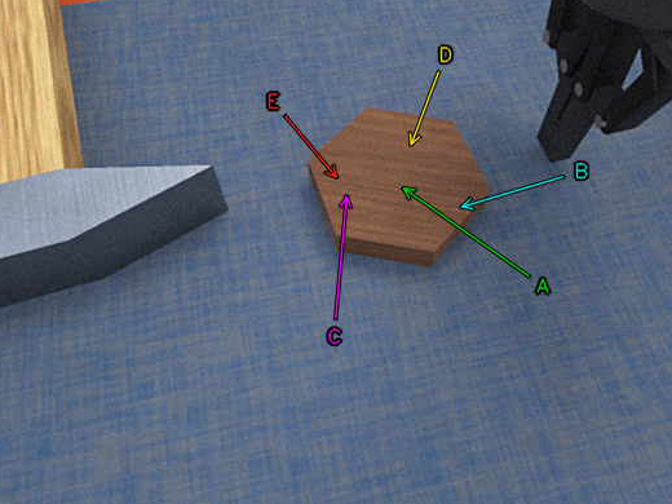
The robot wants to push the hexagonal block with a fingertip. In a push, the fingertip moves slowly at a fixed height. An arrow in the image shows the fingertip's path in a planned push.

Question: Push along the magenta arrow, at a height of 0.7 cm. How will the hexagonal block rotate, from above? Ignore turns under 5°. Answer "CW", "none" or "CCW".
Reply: CW
